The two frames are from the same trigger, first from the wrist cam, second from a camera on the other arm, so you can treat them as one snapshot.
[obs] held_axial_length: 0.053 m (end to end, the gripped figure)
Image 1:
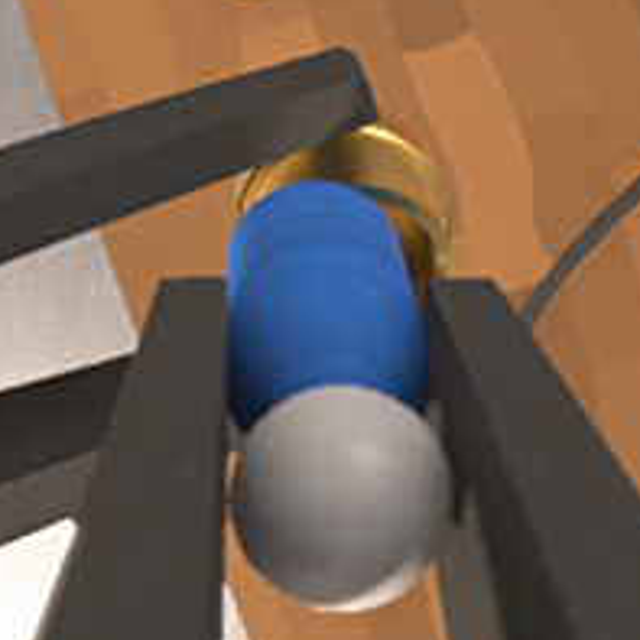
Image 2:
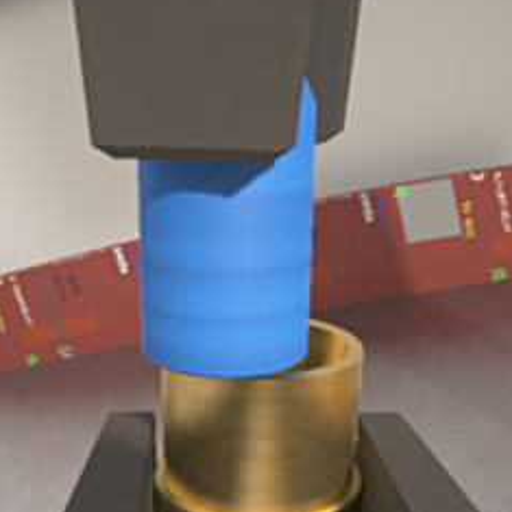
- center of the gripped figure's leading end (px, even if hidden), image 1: [313, 260]
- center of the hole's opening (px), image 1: [354, 287]
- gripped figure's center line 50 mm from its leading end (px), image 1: [345, 539]
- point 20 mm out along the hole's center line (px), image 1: [371, 375]
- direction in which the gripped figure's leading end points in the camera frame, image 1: [0.02, -0.44, 0.90]
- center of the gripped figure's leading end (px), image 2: [224, 350]
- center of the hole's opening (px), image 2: [262, 343]
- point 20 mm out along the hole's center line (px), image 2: [266, 164]
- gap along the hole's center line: 0.2 mm
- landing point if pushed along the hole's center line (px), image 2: [224, 352]
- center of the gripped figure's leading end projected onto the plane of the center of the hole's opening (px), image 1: [313, 260]
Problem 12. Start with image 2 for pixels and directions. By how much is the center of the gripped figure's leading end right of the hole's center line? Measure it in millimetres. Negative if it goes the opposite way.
-4.1
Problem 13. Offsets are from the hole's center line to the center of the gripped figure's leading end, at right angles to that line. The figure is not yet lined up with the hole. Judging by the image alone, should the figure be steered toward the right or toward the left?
Toward the right
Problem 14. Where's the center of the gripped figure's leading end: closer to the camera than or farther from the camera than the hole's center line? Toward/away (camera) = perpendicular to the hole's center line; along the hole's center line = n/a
closer
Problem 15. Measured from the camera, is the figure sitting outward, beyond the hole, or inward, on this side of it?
Inward
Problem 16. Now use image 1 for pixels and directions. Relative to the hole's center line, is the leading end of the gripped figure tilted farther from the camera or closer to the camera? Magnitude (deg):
0°
